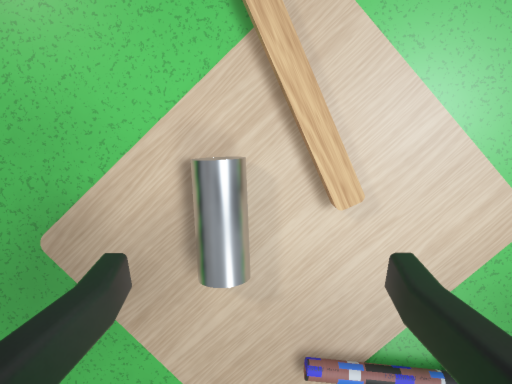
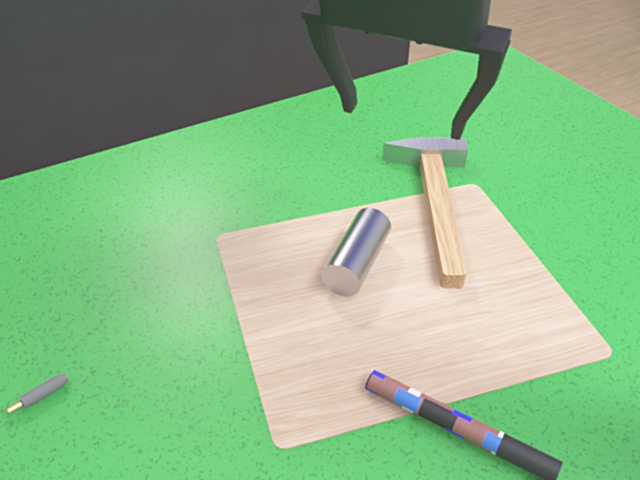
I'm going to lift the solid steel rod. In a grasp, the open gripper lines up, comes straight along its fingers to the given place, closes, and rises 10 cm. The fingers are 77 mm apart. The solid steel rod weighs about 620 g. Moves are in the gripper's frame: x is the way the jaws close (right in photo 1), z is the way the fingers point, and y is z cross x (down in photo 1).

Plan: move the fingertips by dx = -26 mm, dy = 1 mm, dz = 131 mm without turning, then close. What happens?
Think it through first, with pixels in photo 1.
Open fingertips: [155, 148] and [277, 148]
Their height above the table: 23 mm
Way in: clear.
The fingers overlap it by 15 mm from their tips.
They meet a corner or a slope.
That's too steep for friction to hold.
Answer: It slips out as the fingers close.
